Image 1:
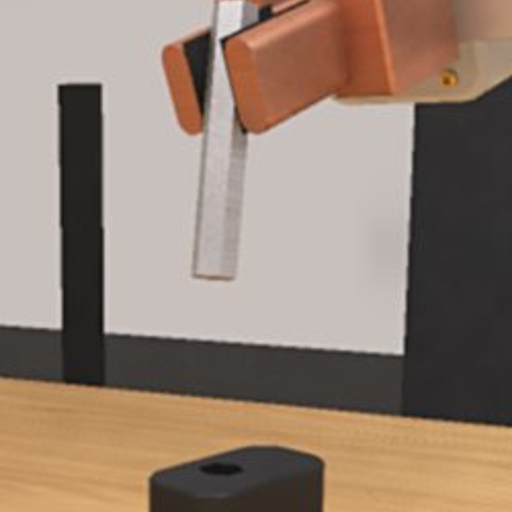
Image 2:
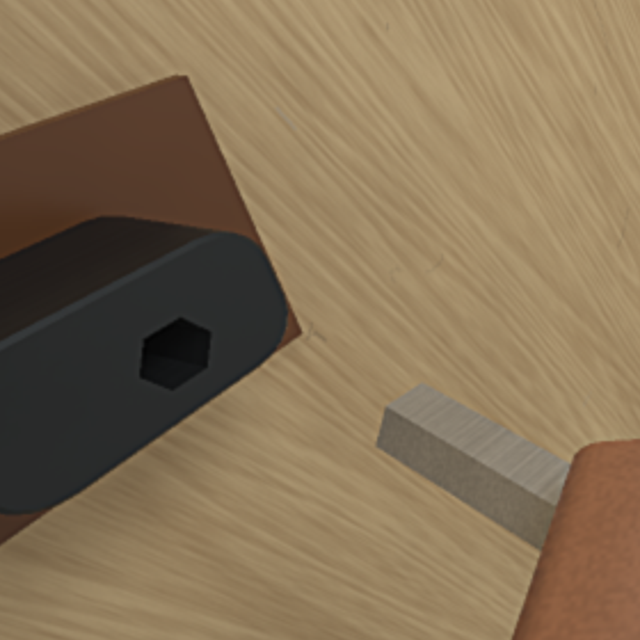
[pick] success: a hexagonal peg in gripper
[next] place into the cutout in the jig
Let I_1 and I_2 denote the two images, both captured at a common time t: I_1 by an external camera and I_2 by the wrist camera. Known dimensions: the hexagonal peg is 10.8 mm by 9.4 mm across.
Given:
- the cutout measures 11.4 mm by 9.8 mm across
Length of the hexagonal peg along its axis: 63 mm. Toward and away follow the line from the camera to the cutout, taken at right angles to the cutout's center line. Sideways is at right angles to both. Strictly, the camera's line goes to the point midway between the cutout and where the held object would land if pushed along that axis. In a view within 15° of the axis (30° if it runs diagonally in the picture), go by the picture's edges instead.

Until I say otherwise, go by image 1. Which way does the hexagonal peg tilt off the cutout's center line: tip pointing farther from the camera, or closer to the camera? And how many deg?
closer, 11°
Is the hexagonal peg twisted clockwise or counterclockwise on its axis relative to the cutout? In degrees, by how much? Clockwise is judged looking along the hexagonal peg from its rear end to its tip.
clockwise, 2°
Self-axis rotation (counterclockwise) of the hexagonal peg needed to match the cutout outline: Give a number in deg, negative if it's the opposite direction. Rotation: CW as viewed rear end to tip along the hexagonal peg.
2
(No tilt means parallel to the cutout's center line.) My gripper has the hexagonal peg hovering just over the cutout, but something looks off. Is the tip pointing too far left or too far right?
Too far left.
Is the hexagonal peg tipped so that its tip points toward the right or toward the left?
Its tip points toward the left.
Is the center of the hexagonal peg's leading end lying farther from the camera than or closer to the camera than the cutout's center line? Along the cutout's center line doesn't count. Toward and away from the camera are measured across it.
farther
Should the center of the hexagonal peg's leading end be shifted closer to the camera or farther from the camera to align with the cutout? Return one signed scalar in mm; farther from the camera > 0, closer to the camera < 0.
-1.6
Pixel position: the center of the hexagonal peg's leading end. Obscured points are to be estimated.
(213, 278)
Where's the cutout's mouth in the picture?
(221, 469)
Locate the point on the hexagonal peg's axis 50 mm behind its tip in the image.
(231, 62)
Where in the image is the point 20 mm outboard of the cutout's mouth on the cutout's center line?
(222, 386)
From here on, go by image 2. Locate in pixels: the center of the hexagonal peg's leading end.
(410, 420)
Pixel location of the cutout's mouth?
(176, 353)
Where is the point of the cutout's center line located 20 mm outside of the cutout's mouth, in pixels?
(268, 375)
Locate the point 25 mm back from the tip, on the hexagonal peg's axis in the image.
(542, 497)
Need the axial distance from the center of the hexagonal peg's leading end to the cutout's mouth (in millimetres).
45.1 mm
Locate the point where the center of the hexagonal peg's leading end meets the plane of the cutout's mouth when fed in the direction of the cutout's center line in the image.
(187, 366)
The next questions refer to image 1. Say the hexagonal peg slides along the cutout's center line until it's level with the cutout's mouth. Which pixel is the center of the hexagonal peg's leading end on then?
(211, 467)
